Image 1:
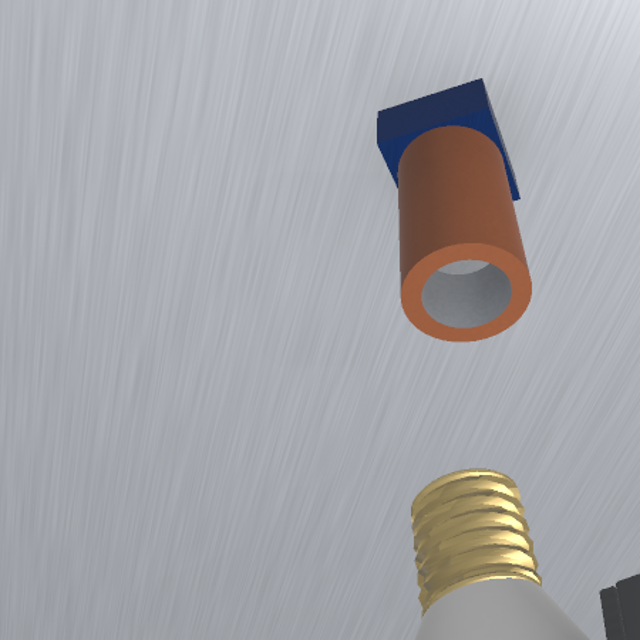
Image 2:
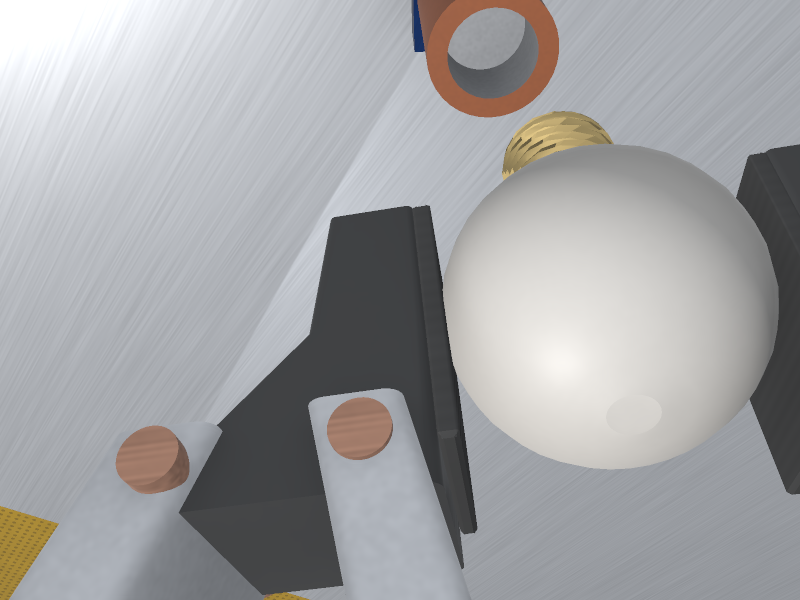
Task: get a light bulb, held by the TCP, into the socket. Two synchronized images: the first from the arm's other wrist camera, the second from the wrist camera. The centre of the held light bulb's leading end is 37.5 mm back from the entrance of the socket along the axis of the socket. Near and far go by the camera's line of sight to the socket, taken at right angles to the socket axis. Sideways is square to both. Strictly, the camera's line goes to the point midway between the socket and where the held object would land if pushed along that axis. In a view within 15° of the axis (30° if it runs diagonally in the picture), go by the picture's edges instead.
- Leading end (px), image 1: (464, 500)
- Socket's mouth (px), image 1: (467, 295)
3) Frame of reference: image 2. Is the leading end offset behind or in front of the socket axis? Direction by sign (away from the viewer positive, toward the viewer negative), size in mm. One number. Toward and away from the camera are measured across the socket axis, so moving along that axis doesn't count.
2.2
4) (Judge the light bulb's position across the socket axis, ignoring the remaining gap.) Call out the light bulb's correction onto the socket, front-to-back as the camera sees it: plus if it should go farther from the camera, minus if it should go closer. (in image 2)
-2.2 mm
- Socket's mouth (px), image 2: (492, 54)
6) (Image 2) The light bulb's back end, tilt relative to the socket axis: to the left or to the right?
Left
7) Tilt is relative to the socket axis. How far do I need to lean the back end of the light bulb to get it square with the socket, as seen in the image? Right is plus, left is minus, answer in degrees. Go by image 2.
3°
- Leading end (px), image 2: (557, 162)
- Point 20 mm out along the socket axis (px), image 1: (479, 388)
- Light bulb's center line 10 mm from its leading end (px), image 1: (478, 577)
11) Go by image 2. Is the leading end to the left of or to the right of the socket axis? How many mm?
2.8 mm right
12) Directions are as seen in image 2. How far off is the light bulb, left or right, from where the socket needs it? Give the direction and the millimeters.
2.8 mm right
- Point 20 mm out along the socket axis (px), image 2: (510, 102)
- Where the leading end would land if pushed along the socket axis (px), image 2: (513, 59)
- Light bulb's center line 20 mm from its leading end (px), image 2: (582, 243)
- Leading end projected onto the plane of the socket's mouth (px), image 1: (445, 297)
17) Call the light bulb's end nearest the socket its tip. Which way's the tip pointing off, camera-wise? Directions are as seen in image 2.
Away from the camera.
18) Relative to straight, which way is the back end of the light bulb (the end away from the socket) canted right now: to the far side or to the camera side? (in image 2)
Camera side
